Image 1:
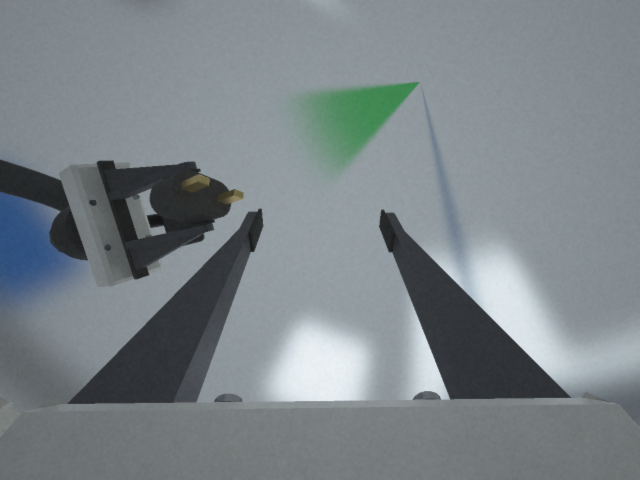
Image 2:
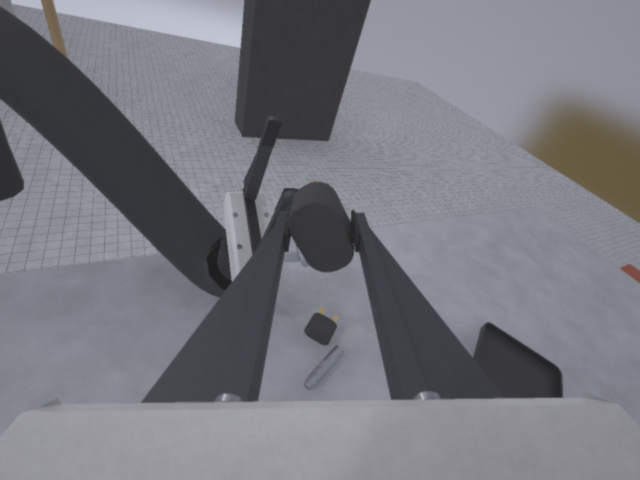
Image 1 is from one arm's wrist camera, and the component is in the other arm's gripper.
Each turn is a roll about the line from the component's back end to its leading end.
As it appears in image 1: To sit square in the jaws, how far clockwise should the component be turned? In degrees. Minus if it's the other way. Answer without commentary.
-27

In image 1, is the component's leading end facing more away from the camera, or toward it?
Toward
